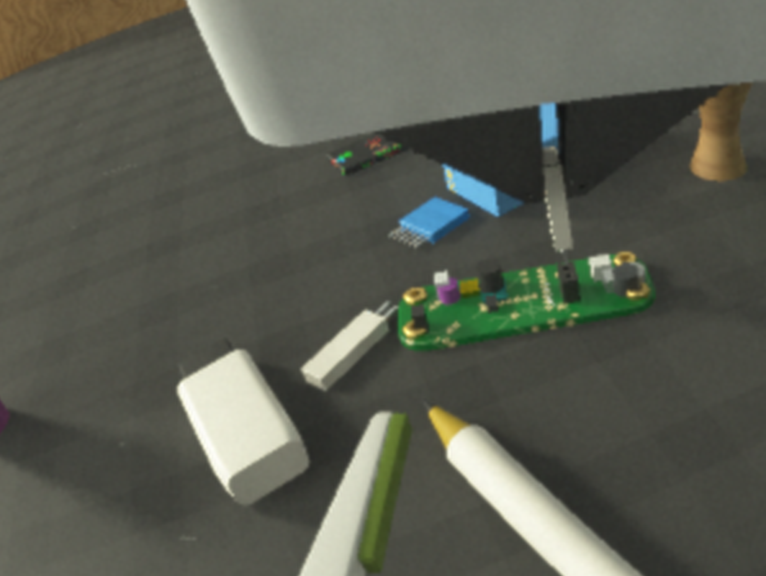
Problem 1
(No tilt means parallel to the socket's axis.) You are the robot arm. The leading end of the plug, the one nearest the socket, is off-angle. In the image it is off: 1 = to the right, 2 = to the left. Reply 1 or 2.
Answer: 1
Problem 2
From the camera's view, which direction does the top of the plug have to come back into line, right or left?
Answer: Right
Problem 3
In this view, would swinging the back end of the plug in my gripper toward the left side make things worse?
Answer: Yes
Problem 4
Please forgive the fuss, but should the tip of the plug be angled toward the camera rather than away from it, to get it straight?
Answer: Yes
